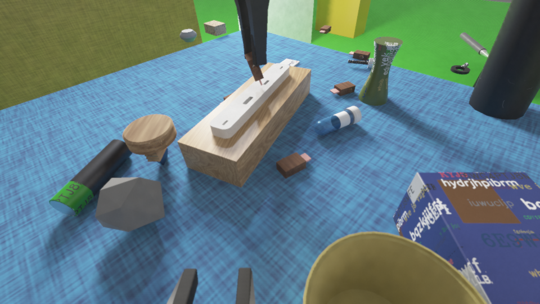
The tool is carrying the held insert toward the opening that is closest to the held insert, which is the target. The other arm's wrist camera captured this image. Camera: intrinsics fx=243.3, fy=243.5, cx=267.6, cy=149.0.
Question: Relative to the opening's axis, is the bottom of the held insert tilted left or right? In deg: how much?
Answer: Right, 15 degrees

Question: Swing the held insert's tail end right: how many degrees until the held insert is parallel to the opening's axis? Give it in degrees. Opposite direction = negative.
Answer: 15

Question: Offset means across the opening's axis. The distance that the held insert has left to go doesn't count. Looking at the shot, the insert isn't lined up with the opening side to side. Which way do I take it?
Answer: Right

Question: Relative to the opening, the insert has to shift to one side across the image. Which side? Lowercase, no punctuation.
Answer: right

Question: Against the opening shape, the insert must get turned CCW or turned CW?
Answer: CW

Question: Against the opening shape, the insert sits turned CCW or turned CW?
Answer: CCW

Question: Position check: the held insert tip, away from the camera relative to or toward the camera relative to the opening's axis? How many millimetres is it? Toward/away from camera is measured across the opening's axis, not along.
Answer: Unclear from this view: somewhere between 15 mm toward and 5 mm toward. I'd look again from closer, or from another side.

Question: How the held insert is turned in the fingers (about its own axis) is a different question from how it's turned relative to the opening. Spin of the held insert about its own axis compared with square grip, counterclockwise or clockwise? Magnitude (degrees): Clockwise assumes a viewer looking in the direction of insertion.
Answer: Can't tell exactly from this view: somewhere between 24 degrees clockwise and 28 degrees counterclockwise. I'd look again from closer, or from another side.

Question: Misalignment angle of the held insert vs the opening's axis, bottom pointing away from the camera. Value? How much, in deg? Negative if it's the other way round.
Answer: 7

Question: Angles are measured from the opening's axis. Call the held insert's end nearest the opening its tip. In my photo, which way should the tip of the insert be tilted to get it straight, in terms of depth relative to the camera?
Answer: Toward the camera

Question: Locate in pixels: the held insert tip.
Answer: [260, 83]

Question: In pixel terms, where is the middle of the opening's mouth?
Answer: [266, 82]

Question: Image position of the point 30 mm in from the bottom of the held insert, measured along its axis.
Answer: [250, 56]

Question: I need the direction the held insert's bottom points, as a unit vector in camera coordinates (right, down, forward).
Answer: [0.30, 0.62, 0.73]

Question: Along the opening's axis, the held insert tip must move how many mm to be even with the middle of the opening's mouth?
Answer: 5 mm

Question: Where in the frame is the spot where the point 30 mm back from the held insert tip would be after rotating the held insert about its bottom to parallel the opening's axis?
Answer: [258, 52]
